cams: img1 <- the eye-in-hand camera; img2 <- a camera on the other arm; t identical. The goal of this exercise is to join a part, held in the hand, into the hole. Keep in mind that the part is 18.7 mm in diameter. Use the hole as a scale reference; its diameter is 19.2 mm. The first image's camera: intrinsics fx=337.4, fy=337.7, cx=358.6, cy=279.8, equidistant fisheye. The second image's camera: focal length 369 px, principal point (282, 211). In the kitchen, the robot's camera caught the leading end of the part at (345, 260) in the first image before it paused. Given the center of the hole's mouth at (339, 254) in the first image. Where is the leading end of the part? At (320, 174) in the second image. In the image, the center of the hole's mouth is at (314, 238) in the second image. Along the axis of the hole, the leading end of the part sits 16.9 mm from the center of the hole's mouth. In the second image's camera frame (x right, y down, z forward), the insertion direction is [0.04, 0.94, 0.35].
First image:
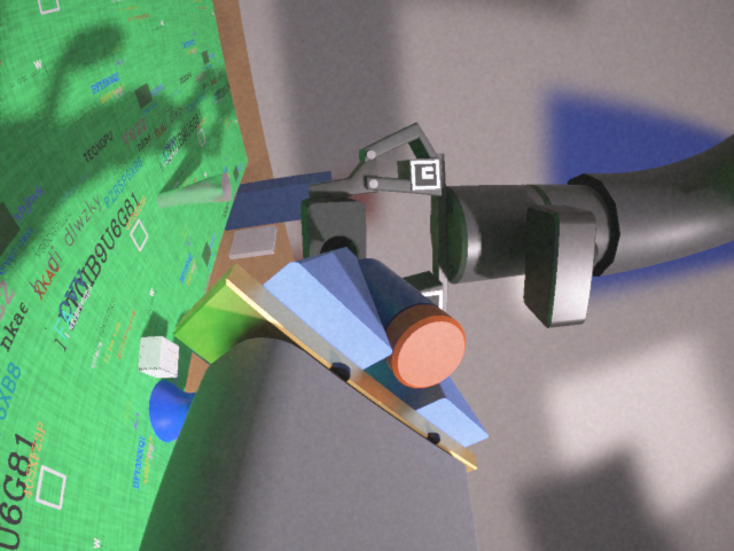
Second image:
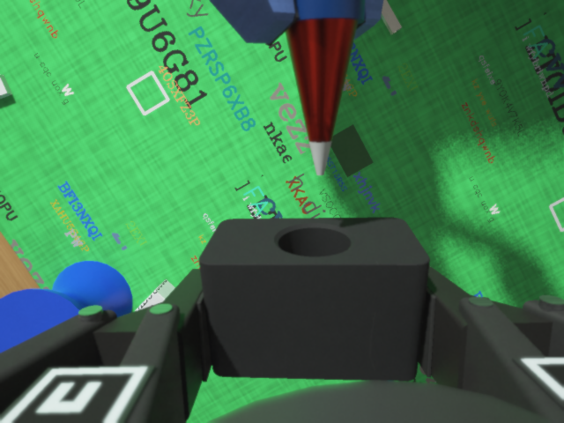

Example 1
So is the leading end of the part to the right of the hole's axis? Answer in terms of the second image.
Yes
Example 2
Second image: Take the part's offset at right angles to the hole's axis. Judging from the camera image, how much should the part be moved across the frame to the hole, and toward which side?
1.6 mm toward the left
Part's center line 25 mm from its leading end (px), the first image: (359, 276)
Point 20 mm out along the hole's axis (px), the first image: (348, 265)
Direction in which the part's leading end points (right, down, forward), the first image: [-0.26, -0.30, 0.92]
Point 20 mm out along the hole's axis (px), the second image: (313, 163)
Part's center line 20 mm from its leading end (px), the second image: (320, 89)
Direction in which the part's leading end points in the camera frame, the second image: [0.04, 0.94, 0.35]
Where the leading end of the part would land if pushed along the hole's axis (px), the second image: (320, 236)
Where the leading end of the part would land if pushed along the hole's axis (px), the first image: (337, 251)
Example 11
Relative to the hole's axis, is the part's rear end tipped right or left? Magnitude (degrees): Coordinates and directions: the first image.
0.0°
